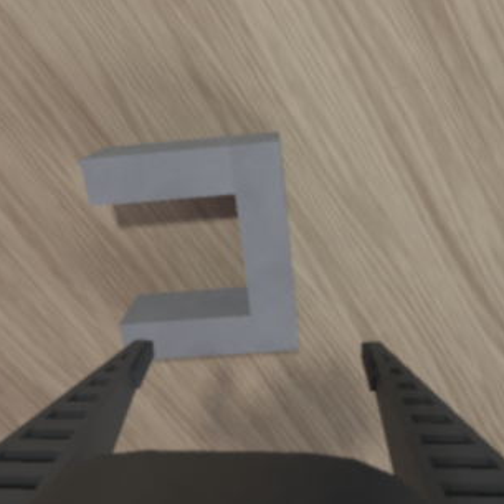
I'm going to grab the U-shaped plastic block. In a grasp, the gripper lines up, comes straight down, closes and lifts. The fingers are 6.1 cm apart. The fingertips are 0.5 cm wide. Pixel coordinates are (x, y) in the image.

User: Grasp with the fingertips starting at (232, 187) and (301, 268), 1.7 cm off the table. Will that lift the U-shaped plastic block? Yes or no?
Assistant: No
